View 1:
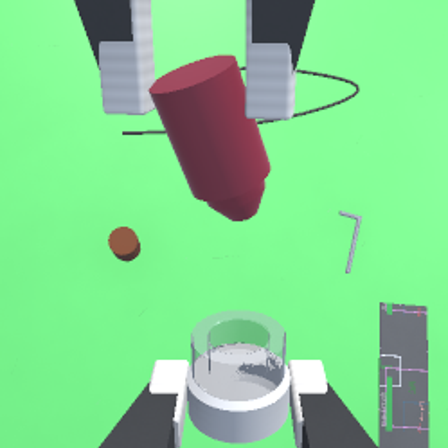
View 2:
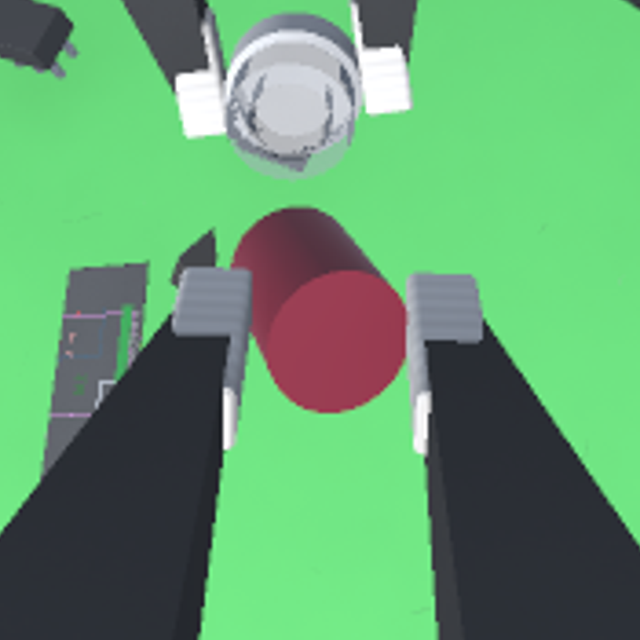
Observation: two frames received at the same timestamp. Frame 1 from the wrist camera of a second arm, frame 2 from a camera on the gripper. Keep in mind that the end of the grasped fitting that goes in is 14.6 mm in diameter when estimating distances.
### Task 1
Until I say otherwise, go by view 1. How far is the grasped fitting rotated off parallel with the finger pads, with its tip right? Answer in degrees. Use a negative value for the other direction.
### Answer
+16
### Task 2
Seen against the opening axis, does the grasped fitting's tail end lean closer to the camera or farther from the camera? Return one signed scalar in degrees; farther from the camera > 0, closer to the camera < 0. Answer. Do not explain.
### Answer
-9
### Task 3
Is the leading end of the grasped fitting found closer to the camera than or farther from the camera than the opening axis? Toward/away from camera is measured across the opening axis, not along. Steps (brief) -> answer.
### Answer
View 1: tip at (243,212), opening at (238,335)
View 2: tip at (278,244), opening at (290,123)
Let g be the gap along the axis, d the offset away from view 1's camera, and s the offset to the right in view 1
s ≈ 1.1 mm
In view 1 it looks 28.9 mm out along the axis: 0.83 g + 0.56 d = 28.9
In view 2 it looks 19.5 mm out along the axis: 0.45 g + 0.86 d + 0.22 s = 19.5
Solving: g = 30.5 mm, d = 6.5 mm
Answer: Farther
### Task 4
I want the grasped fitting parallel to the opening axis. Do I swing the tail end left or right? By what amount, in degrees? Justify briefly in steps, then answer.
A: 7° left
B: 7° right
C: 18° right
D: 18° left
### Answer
Tip at (243,212)
30 mm back along its center line: (200,96)
If it were straight, that would be at (244,84)
The difference has a component of 43.3 px left
At about 4.63 px/mm, that's 43.3 / 4.63 = 9.4 mm
Its tail end leans asin(9.4 / 30) = 18° that way, so its tip points right
Answer: C
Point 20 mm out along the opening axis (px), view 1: (238,264)
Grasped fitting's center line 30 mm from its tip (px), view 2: (329,325)
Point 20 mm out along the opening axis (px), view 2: (283,177)
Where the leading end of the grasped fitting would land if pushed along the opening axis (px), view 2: (289,152)
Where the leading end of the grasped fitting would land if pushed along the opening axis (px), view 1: (242,321)
